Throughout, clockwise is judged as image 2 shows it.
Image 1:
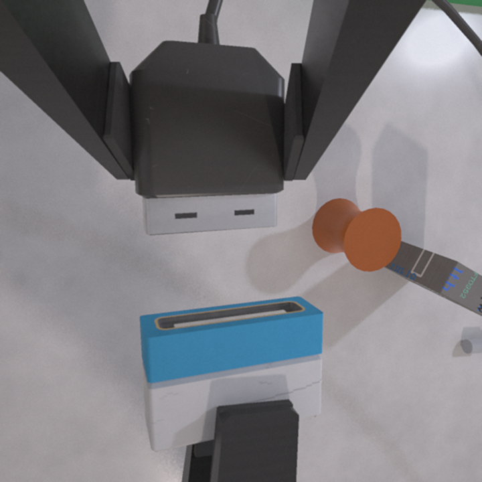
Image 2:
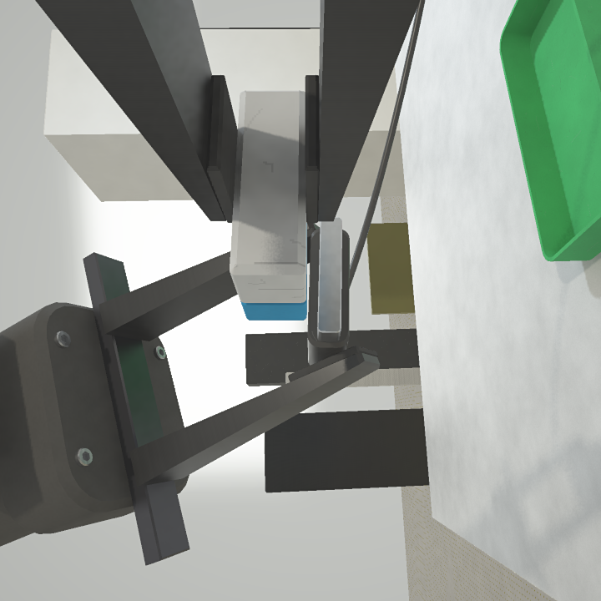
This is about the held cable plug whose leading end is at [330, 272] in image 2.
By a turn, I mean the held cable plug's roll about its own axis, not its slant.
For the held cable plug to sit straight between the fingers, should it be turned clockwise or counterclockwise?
counterclockwise
